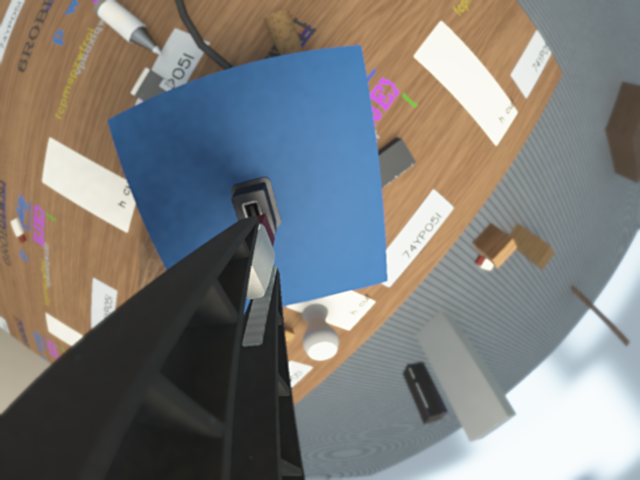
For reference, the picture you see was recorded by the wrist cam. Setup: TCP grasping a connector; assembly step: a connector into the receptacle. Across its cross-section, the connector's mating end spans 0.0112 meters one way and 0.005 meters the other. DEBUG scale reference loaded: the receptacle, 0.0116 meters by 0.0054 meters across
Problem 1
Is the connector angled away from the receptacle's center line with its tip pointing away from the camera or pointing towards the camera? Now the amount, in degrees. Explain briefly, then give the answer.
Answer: If it were straight, the connector would be seen about 25° from end-on
It's seen about 31° from end-on
Its tail end leans 31 - 25 = 6° away from the camera, so its tip points towards the camera
Answer: towards, 6 degrees

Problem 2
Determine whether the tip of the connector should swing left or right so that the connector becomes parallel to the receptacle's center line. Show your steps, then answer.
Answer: Tip at (264, 227)
20 mm back along its center line: (253, 258)
If it were straight, that would be at (261, 254)
The difference has a component of 7.6 px left
At about 3.18 px/mm, that's 7.6 / 3.18 = 2.4 mm
Its tail end leans asin(2.4 / 20) = 7° that way, so its tip points right
Answer: left

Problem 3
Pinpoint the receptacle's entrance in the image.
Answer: (254, 216)

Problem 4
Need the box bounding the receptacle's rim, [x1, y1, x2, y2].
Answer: [243, 201, 264, 230]

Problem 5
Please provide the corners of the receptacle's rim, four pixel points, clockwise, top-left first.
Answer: (243, 205), (256, 201), (264, 227), (251, 230)

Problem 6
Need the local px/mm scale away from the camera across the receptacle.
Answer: 2.3

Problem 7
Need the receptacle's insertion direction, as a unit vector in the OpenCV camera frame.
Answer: [-0.14, -0.48, 0.87]

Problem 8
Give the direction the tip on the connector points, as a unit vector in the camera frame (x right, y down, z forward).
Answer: [0.00, -0.55, 0.84]

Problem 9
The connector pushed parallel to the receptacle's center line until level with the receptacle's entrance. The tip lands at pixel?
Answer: (265, 217)

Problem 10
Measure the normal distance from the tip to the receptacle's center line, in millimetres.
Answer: 4.8 mm
